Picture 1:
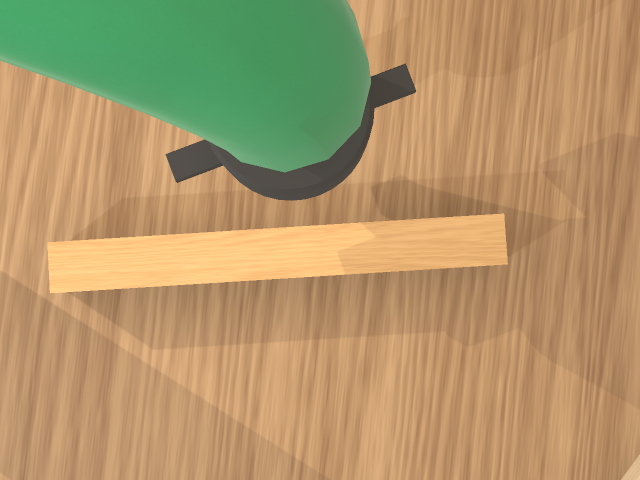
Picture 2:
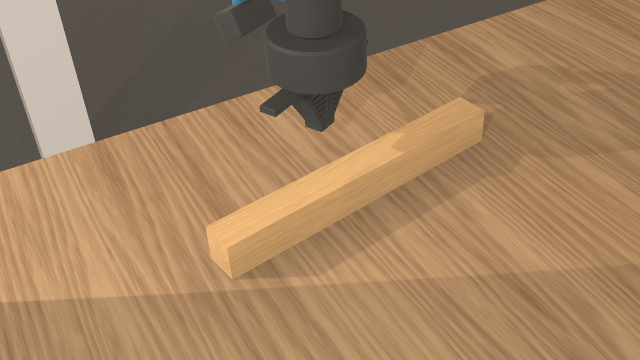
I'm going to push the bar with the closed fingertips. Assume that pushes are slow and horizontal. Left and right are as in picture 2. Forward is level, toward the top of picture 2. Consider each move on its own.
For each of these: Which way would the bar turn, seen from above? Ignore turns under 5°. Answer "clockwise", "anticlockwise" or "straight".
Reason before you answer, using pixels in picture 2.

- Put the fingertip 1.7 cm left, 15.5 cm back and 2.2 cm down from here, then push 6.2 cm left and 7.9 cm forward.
Center of mass: [357, 179]
Path: [296, 281] to [217, 208]
Looking along the push, its line passes 9.5 cm left of the center of mass.
Pushing on the left turns it clockwise.
Answer: clockwise

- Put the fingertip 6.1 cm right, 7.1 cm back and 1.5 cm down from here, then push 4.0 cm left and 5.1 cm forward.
Center of mass: [357, 179]
Path: [401, 190] to [346, 152]
Looking along the push, its line passes 1.7 cm right of the center of mass.
Pushing on the right turns it counterclockwise.
Answer: anticlockwise

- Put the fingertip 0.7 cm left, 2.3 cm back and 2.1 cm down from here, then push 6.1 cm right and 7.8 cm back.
Center of mass: [357, 179]
Path: [312, 161] to [396, 223]
Looking along the push, its line passes 0.7 cm right of the center of mass.
Pushing on the right turns it counterclockwise.
Answer: anticlockwise

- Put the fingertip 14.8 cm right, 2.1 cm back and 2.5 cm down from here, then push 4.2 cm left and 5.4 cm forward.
Center of mass: [357, 179]
Path: [505, 156] to [443, 121]
Looking along the push, its line passes 11.7 cm right of the center of mass.
Pushing on the right turns it counterclockwise.
Answer: anticlockwise

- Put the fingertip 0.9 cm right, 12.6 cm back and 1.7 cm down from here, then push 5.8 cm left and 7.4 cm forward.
Center of mass: [357, 179]
Path: [333, 244] to [257, 181]
Looking along the push, its line passes 5.8 cm left of the center of mass.
Pushing on the left turns it clockwise.
Answer: clockwise
